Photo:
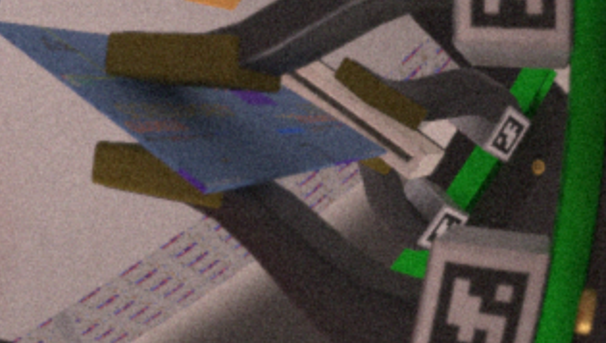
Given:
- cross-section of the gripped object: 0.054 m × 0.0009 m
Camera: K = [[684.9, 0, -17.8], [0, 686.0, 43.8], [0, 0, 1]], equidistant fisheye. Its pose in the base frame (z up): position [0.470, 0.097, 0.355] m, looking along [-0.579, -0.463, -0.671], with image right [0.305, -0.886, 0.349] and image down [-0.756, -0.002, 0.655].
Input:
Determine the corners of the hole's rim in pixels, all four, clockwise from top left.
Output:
(264, 49), (411, 156), (407, 162), (260, 55)
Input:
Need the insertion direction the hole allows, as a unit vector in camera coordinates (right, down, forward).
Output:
[0.72, 0.13, 0.68]
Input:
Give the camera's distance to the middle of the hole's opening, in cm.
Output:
20.0 cm
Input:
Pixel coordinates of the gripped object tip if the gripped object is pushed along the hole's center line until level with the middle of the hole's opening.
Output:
(325, 102)
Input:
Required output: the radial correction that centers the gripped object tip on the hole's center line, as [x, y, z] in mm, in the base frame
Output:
[1.5, -0.7, 1.9]
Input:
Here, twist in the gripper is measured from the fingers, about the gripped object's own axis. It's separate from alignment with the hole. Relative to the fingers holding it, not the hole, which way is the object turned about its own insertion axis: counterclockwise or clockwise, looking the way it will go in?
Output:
Clockwise
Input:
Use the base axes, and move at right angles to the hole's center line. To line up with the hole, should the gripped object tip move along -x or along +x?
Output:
+x
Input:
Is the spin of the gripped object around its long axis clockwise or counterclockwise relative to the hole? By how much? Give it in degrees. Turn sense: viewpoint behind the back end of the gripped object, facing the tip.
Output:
counterclockwise, 4 degrees
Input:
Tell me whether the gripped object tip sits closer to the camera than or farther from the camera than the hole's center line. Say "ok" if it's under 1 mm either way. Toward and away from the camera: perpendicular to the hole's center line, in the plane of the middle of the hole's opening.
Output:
farther
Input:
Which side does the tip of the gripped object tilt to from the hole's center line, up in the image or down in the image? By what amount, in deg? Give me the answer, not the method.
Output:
up, 4 degrees
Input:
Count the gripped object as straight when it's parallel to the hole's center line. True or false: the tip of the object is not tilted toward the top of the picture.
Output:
False
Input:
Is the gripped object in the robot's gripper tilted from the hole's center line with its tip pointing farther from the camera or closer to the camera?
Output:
closer
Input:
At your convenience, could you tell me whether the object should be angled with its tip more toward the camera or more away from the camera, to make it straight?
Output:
Away
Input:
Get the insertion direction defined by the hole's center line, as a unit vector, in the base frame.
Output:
[-0.27, -0.95, -0.12]
